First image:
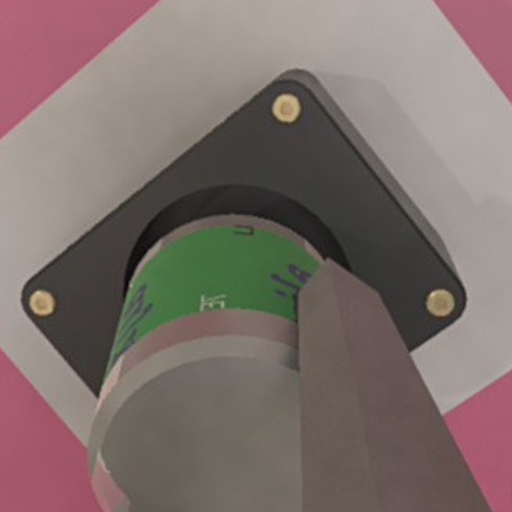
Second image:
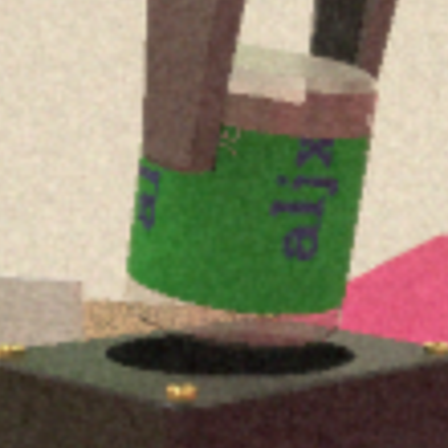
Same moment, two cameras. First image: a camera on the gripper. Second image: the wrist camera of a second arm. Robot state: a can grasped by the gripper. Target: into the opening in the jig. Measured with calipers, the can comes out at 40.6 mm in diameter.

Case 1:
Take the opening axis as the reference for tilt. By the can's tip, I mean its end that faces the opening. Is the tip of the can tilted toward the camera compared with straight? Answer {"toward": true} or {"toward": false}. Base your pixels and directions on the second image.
{"toward": false}
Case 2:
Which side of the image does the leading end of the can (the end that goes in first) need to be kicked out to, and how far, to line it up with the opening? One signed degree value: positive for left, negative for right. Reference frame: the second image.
-7°
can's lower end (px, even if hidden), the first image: [233, 309]
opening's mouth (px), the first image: [237, 299]
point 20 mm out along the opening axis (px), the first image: [224, 335]
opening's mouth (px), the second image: [231, 353]
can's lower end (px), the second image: [231, 318]
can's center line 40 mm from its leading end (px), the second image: [261, 106]
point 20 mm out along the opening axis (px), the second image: [232, 246]
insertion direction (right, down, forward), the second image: [-0.03, 0.99, 0.16]
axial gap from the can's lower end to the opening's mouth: 6.5 mm
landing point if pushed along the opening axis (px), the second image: [230, 352]
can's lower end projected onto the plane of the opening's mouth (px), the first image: [237, 298]
